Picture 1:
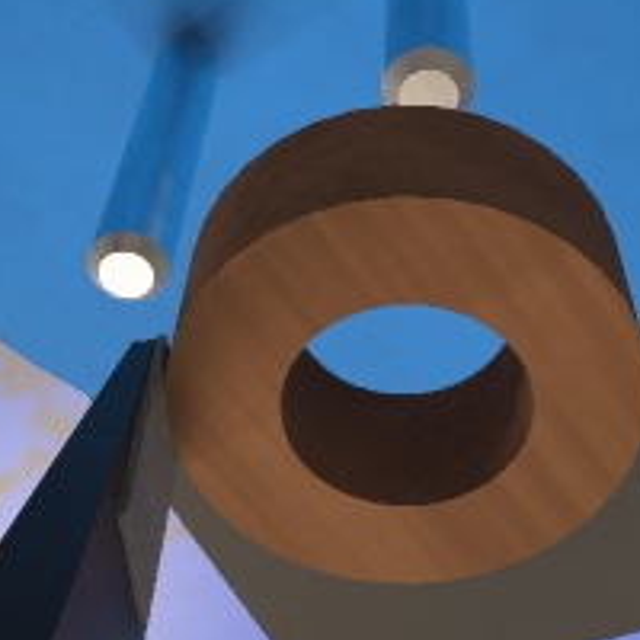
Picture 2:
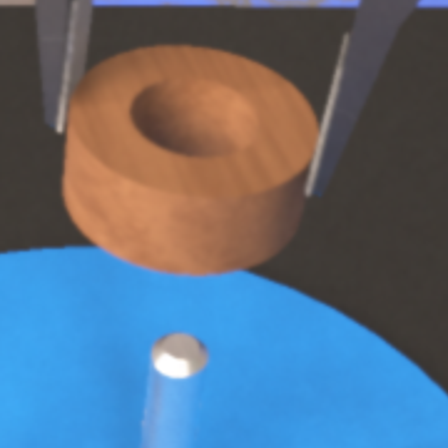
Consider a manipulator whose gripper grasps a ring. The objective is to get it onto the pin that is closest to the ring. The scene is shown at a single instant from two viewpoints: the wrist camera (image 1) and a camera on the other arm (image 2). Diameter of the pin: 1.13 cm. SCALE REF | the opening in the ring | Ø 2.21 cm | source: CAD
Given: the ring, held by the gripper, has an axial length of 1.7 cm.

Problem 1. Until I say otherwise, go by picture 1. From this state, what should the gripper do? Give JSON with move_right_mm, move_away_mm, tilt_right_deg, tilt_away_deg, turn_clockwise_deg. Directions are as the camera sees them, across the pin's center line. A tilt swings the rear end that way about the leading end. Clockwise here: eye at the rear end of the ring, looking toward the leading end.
{"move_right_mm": 2.8, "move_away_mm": -1.4, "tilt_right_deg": -1, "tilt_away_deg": 2, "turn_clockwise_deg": 0}
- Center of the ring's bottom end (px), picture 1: (404, 303)
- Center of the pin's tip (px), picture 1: (428, 97)
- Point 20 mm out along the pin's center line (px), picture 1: (430, 181)
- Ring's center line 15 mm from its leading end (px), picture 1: (406, 396)
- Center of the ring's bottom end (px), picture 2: (183, 194)
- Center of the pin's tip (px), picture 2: (180, 347)
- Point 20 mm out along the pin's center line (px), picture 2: (190, 275)
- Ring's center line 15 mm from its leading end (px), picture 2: (193, 126)
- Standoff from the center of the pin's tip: 41 mm
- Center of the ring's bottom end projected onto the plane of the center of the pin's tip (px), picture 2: (165, 349)
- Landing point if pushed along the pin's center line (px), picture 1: (405, 108)

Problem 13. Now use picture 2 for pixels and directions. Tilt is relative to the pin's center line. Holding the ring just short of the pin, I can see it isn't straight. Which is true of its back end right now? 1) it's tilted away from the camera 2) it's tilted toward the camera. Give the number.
1

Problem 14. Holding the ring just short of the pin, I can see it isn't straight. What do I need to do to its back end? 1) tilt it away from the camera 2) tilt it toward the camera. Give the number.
2
